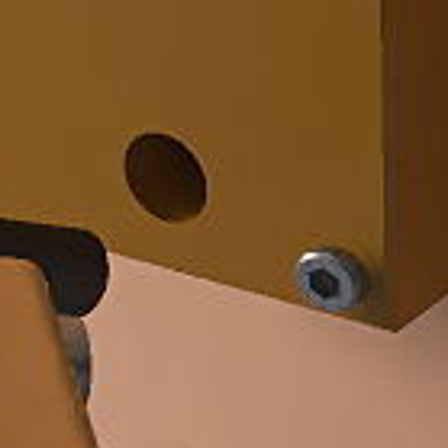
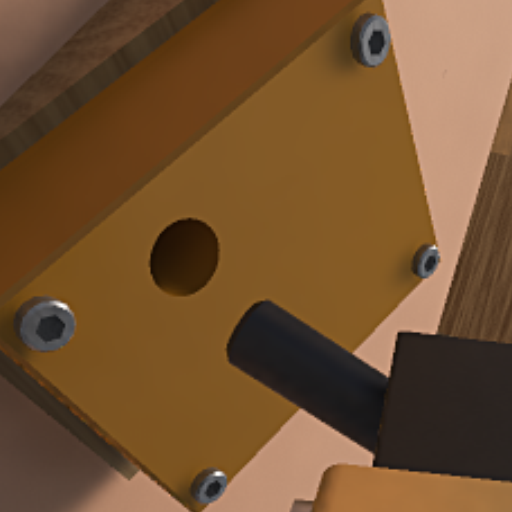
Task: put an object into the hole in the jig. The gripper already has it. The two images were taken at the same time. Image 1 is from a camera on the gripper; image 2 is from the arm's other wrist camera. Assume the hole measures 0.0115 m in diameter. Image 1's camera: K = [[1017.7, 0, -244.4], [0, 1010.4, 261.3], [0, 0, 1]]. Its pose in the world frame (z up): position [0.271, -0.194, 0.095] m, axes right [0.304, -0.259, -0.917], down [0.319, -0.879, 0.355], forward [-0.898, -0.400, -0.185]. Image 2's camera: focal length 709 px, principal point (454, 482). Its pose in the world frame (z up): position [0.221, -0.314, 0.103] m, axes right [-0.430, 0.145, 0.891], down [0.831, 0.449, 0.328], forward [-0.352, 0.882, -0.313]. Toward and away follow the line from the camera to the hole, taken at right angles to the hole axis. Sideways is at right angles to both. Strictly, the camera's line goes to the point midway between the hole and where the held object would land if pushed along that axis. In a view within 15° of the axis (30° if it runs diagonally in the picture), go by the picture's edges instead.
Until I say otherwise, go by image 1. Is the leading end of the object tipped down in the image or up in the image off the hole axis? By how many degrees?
Down, 29°
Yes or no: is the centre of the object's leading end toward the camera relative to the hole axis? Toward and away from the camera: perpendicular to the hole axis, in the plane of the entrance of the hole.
Yes
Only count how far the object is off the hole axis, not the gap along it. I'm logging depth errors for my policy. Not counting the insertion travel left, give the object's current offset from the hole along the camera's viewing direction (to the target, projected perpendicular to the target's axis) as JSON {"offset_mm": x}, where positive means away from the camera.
{"offset_mm": -2.7}
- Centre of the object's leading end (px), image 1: (83, 274)
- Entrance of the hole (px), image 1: (163, 178)
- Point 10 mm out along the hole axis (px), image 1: (104, 212)
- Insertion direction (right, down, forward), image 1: [0.83, -0.42, 0.38]
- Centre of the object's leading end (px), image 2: (243, 327)
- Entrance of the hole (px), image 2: (186, 258)
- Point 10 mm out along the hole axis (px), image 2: (231, 286)
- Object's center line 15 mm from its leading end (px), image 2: (343, 392)
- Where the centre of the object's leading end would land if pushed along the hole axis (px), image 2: (152, 269)
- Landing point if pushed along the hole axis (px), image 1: (202, 203)
